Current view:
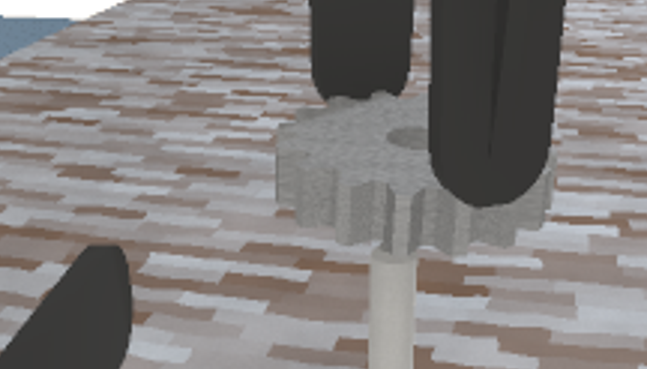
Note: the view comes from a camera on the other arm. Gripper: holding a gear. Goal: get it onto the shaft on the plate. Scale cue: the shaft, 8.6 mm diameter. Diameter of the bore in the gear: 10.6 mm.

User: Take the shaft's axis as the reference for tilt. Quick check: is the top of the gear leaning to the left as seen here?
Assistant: No.
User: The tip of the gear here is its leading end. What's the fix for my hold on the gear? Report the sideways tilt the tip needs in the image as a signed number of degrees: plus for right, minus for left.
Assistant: 2°
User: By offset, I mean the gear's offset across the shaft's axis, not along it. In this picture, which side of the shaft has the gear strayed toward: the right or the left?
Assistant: It has strayed toward the right.
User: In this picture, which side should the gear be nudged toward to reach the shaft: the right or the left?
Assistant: It should be nudged toward the left.
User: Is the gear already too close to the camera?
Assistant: Yes
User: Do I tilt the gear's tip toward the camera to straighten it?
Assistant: Yes.
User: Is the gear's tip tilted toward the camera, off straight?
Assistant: No.
